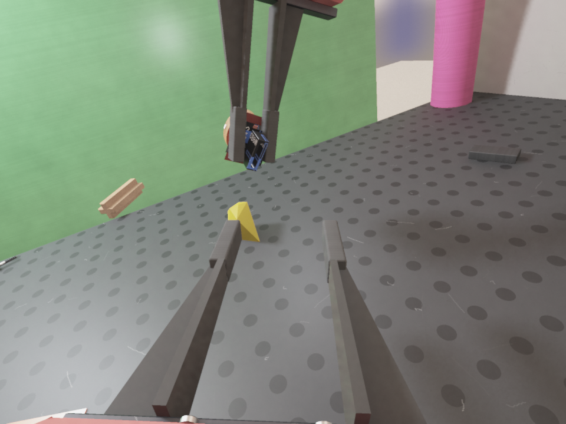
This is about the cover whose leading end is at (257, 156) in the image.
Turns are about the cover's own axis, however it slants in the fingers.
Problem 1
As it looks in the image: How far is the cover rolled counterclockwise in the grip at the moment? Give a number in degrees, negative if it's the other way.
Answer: -12
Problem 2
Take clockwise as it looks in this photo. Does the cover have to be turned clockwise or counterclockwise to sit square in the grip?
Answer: Counterclockwise
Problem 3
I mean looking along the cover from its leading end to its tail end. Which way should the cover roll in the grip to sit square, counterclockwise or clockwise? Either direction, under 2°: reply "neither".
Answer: Counterclockwise
